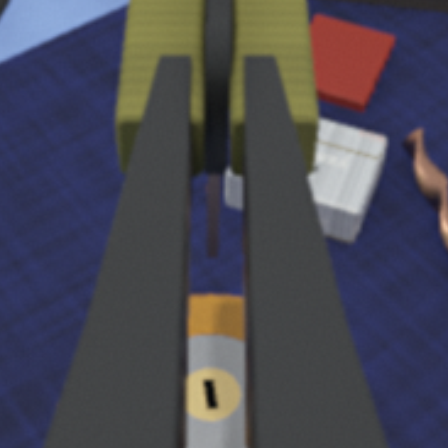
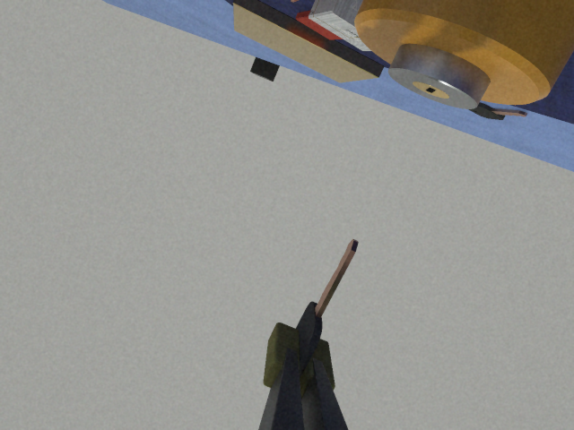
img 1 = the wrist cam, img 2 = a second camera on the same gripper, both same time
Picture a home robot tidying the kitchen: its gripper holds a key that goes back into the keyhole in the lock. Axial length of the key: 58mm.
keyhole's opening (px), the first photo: (210, 394)
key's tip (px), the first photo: (212, 252)
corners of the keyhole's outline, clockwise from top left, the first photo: (202, 380), (213, 378), (218, 408), (207, 409)
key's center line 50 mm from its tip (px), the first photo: (218, 15)
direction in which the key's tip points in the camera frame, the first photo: [-0.02, 0.74, 0.67]
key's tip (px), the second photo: (355, 240)
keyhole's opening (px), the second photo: (430, 90)
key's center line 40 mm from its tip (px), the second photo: (307, 332)
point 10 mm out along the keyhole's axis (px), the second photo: (416, 118)
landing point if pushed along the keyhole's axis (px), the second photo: (432, 88)
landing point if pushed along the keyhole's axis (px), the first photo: (211, 406)
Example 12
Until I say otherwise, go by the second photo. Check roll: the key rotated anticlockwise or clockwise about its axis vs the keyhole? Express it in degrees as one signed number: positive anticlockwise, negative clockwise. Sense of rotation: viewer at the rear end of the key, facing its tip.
-8
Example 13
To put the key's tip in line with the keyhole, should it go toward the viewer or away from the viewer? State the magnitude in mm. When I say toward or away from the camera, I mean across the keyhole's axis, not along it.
away, 3 mm
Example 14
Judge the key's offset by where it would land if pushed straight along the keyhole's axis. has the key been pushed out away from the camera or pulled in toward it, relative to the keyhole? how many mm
pulled in toward the camera, 3 mm
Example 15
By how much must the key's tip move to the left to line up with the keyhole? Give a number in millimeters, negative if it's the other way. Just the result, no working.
0
